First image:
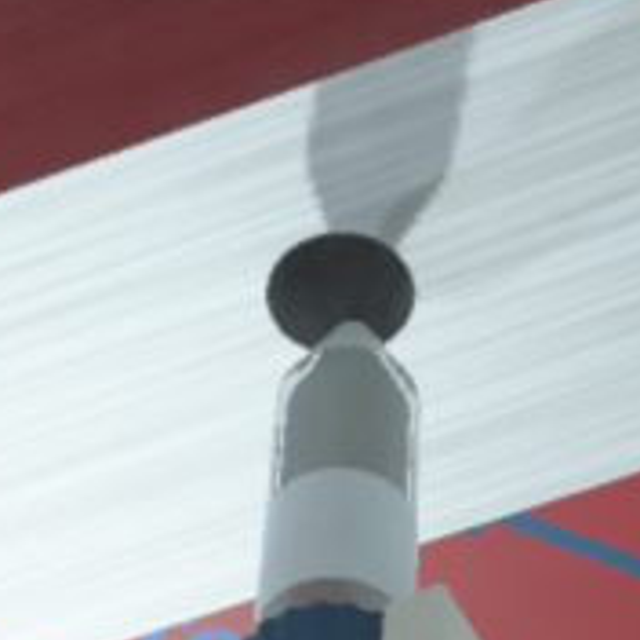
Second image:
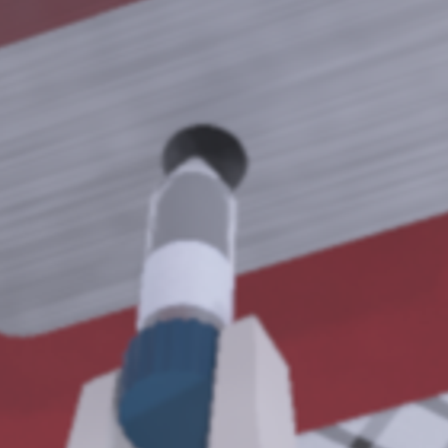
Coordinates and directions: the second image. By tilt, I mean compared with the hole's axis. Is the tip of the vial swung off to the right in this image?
No.

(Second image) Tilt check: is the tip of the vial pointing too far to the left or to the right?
left

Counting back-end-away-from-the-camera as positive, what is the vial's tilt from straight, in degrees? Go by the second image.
2 degrees

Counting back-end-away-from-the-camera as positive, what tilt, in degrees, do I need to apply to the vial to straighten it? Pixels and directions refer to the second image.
-2 degrees

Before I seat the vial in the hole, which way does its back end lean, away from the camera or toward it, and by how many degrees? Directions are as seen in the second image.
Away from the camera, by 2 degrees.

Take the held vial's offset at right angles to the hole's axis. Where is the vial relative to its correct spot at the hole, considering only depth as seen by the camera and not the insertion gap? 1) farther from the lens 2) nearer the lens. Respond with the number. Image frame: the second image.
2

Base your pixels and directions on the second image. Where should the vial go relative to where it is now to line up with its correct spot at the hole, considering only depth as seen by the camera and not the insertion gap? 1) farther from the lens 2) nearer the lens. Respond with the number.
1

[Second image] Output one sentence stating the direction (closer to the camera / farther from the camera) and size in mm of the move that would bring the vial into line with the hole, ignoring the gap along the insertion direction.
Move it 1.0 mm farther from the camera.

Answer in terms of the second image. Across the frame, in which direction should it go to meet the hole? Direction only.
right

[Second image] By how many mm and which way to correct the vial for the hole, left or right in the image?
0.9 mm right
